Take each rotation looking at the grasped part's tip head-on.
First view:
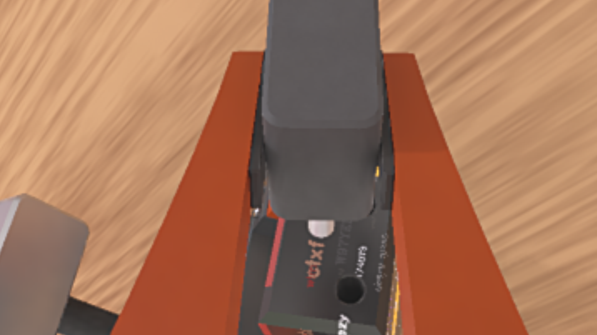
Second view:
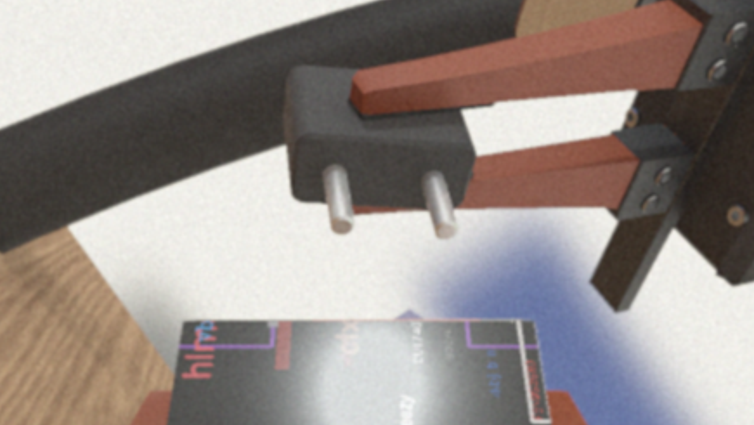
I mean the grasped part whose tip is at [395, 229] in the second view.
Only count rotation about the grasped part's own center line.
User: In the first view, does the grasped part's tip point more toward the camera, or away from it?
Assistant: away
